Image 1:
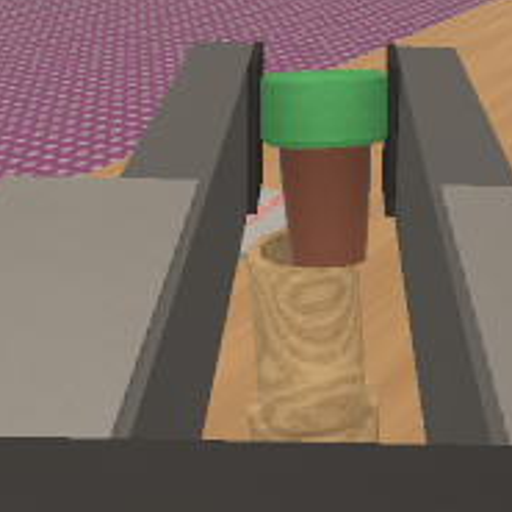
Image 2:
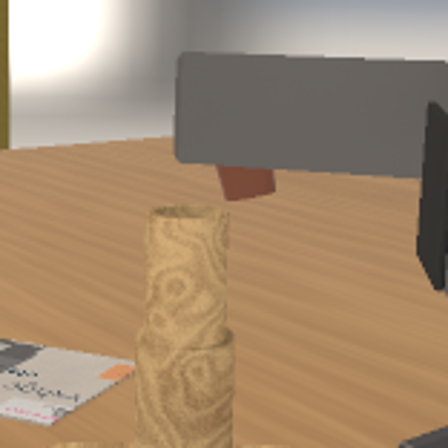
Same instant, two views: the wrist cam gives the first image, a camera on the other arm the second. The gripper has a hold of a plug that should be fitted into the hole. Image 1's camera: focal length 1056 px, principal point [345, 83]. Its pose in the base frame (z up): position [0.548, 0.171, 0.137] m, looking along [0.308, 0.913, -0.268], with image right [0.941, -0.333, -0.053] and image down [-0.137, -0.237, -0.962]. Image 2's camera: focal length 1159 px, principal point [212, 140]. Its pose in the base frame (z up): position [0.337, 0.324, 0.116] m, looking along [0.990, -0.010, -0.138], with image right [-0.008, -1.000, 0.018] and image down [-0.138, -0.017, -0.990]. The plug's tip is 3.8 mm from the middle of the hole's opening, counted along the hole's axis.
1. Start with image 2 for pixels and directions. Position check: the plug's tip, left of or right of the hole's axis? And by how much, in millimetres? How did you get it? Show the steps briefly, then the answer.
Leading end at [250, 195], hole at [187, 211]
Gap along the axis ≈ 3.8 mm
Pushed straight in, it lands at [250, 212]
Its miss has a component of 63.2 px right
Scale that way ≈ 4.48 px/mm
Offset = 63.2 / 4.48 = 14.1 mm
Answer: Right, 14.1 mm

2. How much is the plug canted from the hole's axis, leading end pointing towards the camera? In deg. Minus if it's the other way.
5
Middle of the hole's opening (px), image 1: [302, 247]
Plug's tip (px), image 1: [328, 259]
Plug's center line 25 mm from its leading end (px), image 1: [323, 95]
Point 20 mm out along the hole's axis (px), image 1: [294, 132]
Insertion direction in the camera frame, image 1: [0.05, 0.96, 0.27]
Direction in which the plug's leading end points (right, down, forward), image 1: [0.03, 1.00, 0.04]
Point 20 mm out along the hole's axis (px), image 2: [188, 122]
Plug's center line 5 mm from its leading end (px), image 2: [246, 173]
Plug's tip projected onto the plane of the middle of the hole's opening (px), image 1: [330, 282]
